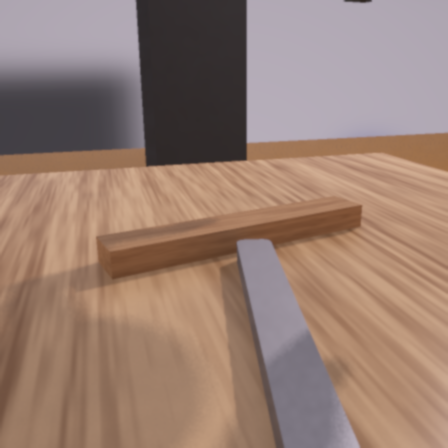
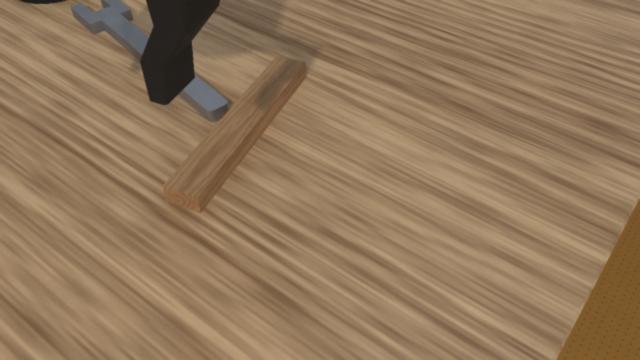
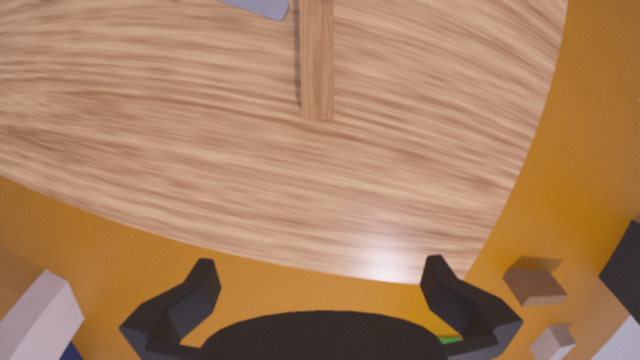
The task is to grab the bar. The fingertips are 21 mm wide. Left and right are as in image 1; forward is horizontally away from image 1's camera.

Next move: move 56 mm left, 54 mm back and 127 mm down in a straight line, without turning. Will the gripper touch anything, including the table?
No.
